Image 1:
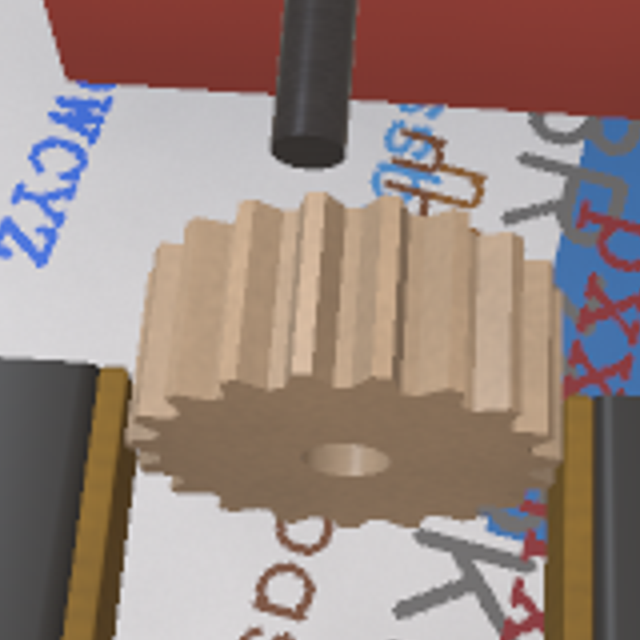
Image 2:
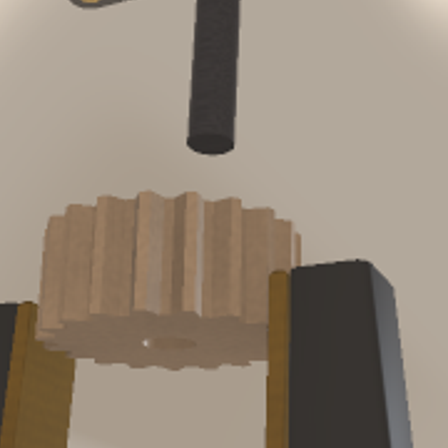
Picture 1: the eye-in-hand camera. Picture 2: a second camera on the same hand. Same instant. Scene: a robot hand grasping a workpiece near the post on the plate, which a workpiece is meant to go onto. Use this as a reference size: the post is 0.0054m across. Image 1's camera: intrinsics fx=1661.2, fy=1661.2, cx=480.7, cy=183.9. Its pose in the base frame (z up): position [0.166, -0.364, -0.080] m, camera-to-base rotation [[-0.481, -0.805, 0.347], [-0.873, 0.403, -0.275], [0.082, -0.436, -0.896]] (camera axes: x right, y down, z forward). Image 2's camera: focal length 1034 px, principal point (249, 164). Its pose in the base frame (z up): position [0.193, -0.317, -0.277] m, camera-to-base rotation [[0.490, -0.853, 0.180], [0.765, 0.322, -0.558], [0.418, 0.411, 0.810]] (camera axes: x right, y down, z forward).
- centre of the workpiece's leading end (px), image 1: (356, 293)
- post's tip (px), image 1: (308, 152)
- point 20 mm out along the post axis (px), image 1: (284, 425)
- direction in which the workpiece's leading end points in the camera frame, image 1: [0.02, -0.87, 0.50]
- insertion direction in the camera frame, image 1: [0.03, -0.90, 0.44]
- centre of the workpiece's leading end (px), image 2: (173, 236)
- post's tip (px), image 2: (210, 144)
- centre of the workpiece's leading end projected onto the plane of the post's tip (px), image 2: (179, 151)
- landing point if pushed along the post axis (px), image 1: (366, 155)
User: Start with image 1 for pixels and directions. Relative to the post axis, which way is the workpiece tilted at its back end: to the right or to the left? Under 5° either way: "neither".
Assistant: neither
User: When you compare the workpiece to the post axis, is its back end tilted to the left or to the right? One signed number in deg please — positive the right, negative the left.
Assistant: 0
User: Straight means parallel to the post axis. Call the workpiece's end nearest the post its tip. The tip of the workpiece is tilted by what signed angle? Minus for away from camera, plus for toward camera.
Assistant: -4°
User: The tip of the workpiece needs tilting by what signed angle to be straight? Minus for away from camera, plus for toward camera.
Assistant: +4°
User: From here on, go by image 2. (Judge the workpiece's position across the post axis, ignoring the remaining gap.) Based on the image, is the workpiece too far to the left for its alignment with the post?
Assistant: Yes
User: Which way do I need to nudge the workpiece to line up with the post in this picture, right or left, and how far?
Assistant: Right, 3.5 mm
